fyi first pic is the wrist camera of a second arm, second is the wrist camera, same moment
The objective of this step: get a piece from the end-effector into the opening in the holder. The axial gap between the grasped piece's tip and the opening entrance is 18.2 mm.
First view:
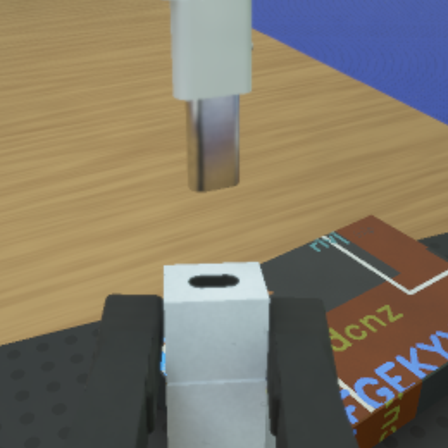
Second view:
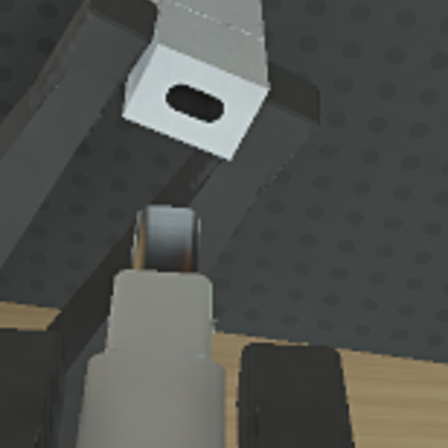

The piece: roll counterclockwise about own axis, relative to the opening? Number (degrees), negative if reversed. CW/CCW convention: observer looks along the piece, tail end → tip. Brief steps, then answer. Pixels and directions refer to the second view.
Across its tip, its midline runs from (137, 217) to (199, 221)
Matched to the opening, that would run from (139, 207) to (197, 230)
So it's rolled about 21° counterclockwise
Final answer: 21
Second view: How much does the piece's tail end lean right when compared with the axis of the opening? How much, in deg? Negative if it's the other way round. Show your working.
Tip at (168, 219)
30 mm back along its center line: (154, 401)
If it were straight, that would be at (158, 403)
The difference has a component of 4.3 px left
At about 10.59 px/mm, that's 4.3 / 10.59 = 0.4 mm
Its tail end leans asin(0.4 / 30) = 1° that way, so its tip points right
Final answer: -1
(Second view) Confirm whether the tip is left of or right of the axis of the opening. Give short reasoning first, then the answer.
Tip at (168, 219), opening at (195, 103)
Gap along the axis ≈ 18.2 mm
Pushed straight in, it lands at (172, 138)
Its miss has a component of 21.0 px left
Scale that way ≈ 7.69 px/mm
Offset = 21.0 / 7.69 = 2.7 mm
Final answer: left
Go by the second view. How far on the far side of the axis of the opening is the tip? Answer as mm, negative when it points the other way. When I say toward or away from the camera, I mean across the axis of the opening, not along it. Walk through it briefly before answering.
The second view: tip at (168, 219), opening at (195, 103)
The first view: tip at (214, 185), opening at (213, 281)
Let g be the gap along the axis, d the offset away from the second view's camera, and s the offset to the right in the second view
s ≈ -2.7 mm
In the second view it looks 13.6 mm out along the axis: 0.49 g + 0.87 d + 0.02 s = 13.6
In the first view it looks 12.9 mm out along the axis: 0.87 g - 0.43 d + 0.22 s = 12.9
Solving: g = 18.2 mm, d = 5.4 mm
Final answer: 5.4
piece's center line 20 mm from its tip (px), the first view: (211, 38)
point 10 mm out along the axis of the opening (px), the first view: (213, 221)
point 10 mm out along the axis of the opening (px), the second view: (194, 143)
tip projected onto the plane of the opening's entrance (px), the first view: (214, 301)
